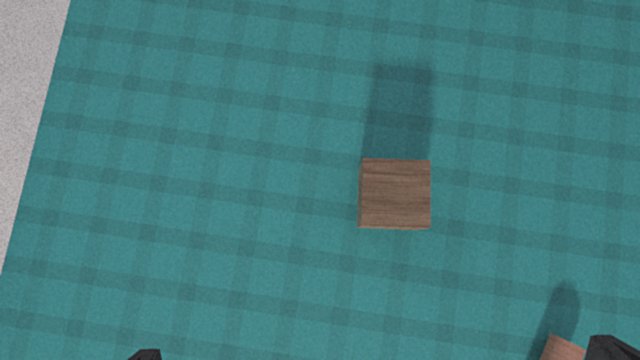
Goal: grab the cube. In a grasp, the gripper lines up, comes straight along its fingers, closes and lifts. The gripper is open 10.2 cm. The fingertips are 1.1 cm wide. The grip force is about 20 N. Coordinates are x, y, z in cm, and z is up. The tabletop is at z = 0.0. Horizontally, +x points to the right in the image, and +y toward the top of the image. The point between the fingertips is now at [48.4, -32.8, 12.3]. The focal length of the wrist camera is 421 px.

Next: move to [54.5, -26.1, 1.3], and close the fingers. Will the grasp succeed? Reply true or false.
false

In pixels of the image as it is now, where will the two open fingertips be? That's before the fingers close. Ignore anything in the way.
[367, 171] and [564, 164]

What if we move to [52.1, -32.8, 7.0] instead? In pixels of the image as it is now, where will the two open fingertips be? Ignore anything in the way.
[319, 324] and [599, 315]

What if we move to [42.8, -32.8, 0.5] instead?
[143, 300] and [338, 293]
